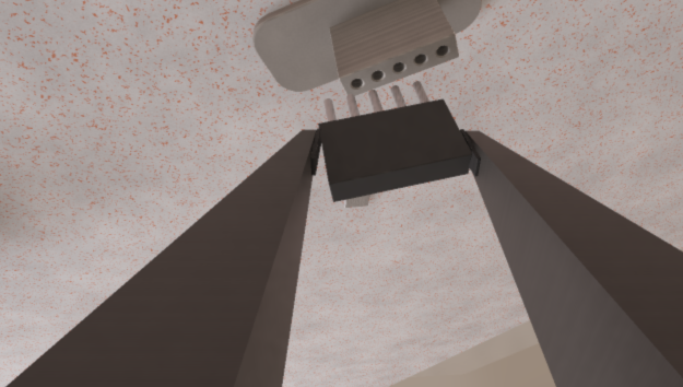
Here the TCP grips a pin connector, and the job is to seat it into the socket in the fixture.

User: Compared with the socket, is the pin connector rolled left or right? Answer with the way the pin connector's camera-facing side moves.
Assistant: Right
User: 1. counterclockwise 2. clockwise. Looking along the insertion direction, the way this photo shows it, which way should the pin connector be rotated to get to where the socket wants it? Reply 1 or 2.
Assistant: 1
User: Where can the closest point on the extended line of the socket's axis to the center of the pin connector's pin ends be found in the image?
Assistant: (403, 79)
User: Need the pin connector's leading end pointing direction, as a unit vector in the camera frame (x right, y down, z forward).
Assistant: [-0.19, -0.73, 0.66]
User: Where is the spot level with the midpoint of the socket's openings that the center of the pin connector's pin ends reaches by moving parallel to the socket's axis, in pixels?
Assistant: (369, 82)
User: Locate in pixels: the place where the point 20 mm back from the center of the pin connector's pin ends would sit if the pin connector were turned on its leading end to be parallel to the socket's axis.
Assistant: (383, 134)
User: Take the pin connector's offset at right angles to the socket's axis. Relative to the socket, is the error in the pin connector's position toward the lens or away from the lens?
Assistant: Away from the lens
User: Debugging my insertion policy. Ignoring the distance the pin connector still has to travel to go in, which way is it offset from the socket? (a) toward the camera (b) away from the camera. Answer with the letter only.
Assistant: b
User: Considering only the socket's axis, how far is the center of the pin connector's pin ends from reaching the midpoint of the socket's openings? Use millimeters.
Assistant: 6 mm
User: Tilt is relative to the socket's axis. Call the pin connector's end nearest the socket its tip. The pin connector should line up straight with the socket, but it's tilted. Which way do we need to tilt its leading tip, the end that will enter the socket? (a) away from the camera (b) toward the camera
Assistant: b
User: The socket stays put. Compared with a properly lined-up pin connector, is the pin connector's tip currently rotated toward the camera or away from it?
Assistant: The tip is rotated 2.2° away from the camera.
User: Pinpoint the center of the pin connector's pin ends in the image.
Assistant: (372, 93)
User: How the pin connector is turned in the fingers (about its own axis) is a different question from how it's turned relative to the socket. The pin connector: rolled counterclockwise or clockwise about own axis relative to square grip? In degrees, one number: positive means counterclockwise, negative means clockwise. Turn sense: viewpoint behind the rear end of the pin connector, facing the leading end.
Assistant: 6.1
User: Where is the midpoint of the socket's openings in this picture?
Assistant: (399, 68)
